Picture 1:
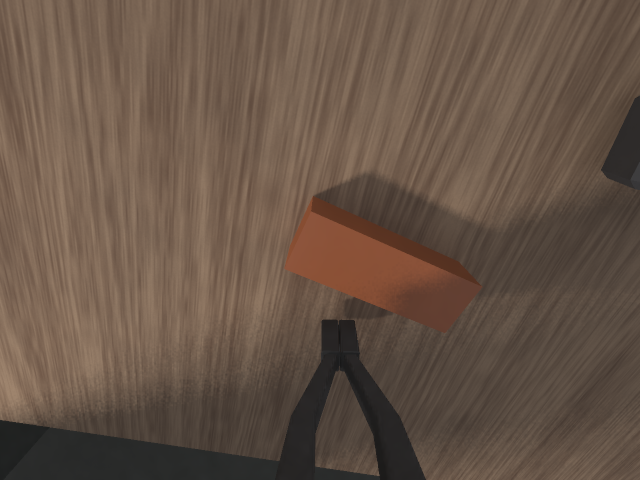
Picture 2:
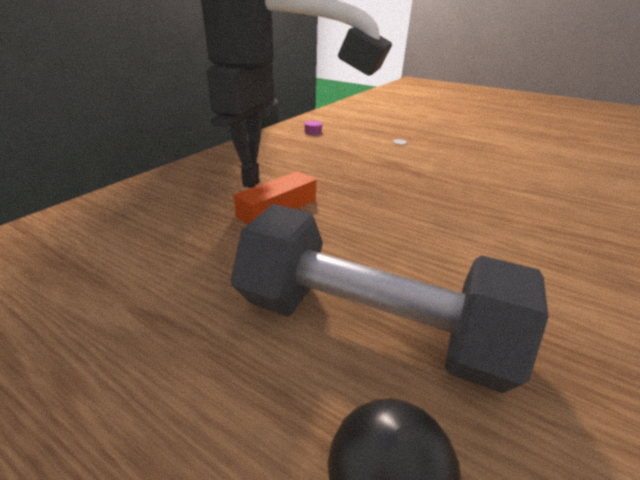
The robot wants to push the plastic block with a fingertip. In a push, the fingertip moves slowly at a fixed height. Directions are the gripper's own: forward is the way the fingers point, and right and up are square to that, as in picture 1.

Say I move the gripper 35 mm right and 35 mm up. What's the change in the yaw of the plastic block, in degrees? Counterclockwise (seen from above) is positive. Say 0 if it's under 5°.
32
